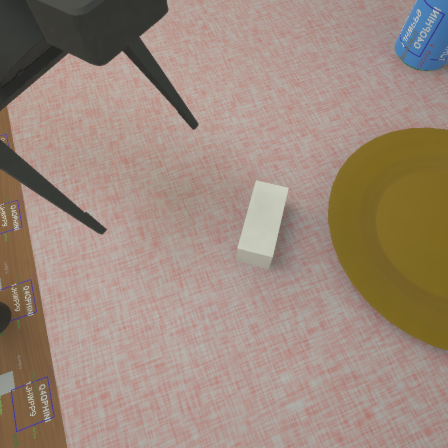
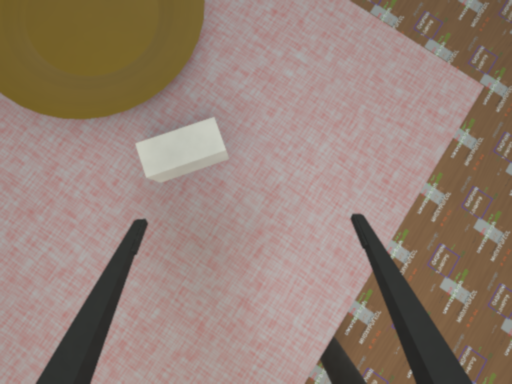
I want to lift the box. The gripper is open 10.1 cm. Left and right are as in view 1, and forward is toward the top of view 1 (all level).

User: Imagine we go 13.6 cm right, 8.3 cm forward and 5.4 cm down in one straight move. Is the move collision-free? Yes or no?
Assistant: Yes
